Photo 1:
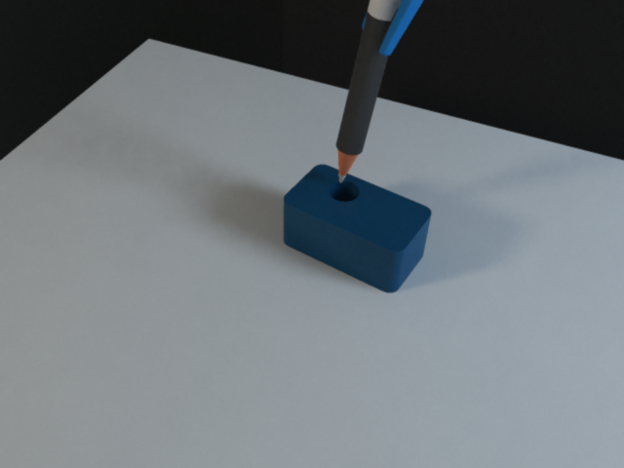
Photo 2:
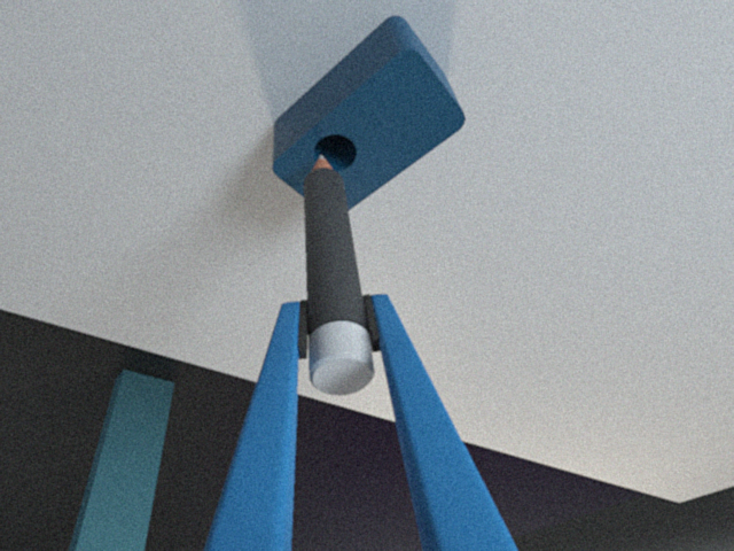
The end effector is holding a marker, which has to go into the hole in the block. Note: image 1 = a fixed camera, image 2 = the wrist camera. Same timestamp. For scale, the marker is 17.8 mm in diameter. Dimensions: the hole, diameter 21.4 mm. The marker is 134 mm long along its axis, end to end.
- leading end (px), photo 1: (340, 181)
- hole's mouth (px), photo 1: (343, 191)
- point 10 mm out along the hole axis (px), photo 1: (344, 179)
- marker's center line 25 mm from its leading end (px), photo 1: (348, 151)
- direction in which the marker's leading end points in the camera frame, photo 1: [-0.17, 0.73, 0.66]
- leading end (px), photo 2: (321, 157)
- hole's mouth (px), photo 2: (335, 153)
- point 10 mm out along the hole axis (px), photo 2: (336, 165)
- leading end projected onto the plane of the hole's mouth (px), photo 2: (320, 154)
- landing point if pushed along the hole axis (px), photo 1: (340, 184)
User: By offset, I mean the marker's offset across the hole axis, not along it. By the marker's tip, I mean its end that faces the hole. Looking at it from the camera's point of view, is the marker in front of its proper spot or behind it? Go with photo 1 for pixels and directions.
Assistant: behind
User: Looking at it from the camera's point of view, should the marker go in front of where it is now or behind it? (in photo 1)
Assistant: front
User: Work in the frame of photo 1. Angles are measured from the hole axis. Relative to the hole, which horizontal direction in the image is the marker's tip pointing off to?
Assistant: Left
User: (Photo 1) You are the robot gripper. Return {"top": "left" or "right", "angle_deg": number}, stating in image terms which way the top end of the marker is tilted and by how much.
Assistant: {"top": "right", "angle_deg": 8}
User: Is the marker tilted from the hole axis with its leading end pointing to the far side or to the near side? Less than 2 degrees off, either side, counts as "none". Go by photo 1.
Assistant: near side
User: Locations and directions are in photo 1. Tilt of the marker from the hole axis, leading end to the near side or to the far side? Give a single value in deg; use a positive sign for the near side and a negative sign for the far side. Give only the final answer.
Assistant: 3
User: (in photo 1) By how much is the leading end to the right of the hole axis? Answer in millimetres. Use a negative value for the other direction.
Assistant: -2.6
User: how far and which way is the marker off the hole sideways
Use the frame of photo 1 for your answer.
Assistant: 2.6 mm left
